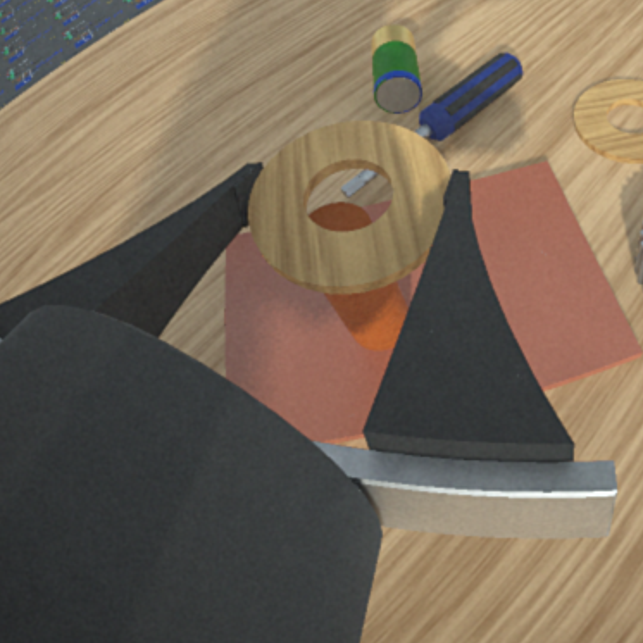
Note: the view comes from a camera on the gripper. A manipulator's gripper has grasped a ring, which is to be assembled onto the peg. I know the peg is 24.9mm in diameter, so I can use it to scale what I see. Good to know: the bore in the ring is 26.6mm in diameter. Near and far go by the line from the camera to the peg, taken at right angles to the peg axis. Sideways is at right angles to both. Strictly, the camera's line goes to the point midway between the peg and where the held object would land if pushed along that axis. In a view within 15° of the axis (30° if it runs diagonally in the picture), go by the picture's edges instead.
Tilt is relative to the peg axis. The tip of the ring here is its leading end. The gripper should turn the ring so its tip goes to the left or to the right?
So the tip goes to the right.

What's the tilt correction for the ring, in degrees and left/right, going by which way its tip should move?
3° right

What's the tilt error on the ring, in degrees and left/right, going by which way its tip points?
3° left

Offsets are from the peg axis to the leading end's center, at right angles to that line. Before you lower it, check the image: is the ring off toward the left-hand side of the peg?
No
